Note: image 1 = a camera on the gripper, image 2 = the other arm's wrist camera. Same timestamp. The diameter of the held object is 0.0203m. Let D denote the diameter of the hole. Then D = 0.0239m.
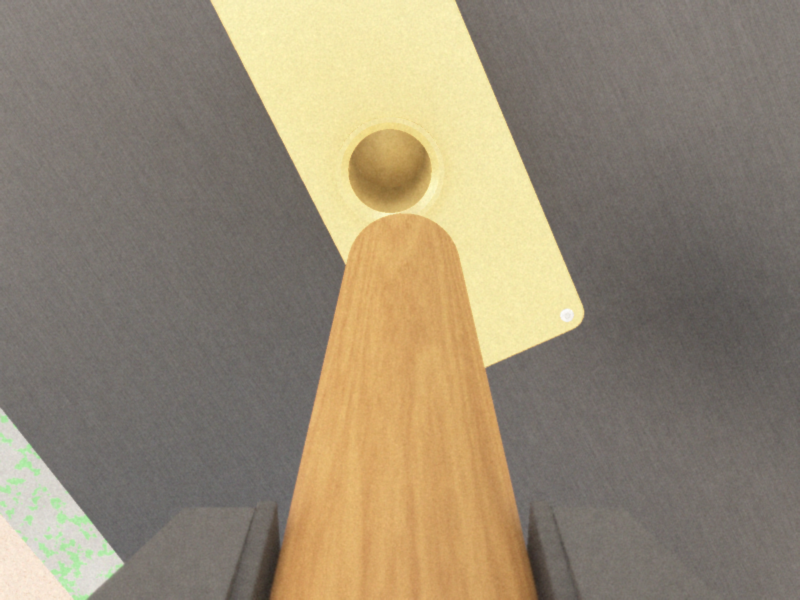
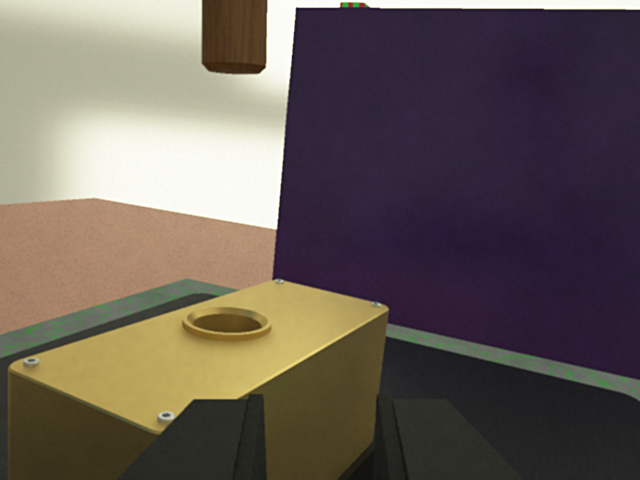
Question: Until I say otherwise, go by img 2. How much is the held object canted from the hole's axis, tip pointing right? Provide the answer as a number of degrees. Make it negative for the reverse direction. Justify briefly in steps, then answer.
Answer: Tip at (234, 72)
10 mm back along its center line: (234, 39)
If it were straight, that would be at (236, 39)
The difference has a component of 2.0 px left
At about 3.25 px/mm, that's 2.0 / 3.25 = 0.6 mm
Its back end leans asin(0.6 / 10) = 3° that way, so its tip points right
Answer: +3
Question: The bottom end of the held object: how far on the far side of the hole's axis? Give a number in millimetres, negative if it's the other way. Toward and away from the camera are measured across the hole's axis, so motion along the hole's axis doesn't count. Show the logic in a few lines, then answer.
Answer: Tip at (234, 72), hole at (227, 319)
Gap along the axis ≈ 82.7 mm
Pushed straight in, it lands at (217, 322)
Its miss has a component of 3.7 px toward the camera
Scale that way ≈ 0.95 px/mm
Offset = 3.7 / 0.95 = 3.9 mm
Answer: -3.9
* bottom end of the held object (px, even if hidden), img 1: (403, 264)
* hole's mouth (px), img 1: (390, 172)
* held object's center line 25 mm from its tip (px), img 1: (403, 316)
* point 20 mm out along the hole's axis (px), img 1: (390, 183)
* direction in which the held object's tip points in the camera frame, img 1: [0.00, -0.35, 0.94]
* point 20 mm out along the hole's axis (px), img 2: (231, 263)
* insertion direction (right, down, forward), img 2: [-0.10, 0.98, 0.18]
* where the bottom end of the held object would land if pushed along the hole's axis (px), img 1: (396, 190)
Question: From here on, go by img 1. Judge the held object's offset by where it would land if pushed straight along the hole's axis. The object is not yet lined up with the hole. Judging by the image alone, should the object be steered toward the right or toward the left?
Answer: Toward the left
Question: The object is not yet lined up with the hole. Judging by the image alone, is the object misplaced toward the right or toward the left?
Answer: Toward the right
